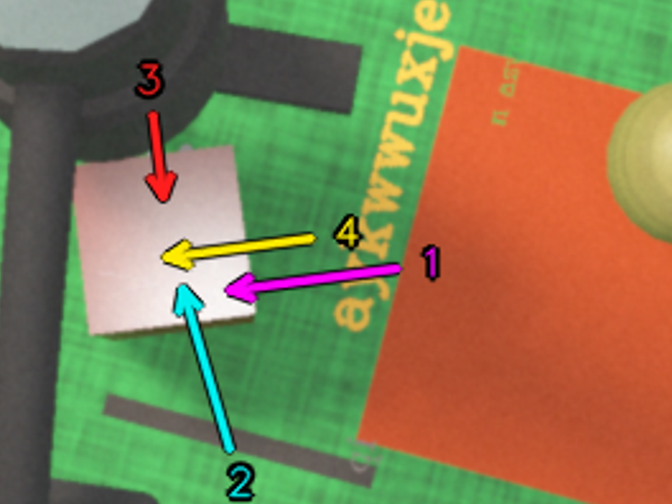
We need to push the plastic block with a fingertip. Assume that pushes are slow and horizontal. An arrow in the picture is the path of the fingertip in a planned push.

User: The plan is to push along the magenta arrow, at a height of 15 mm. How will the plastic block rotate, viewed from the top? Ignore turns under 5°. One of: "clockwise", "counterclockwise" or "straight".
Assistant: clockwise
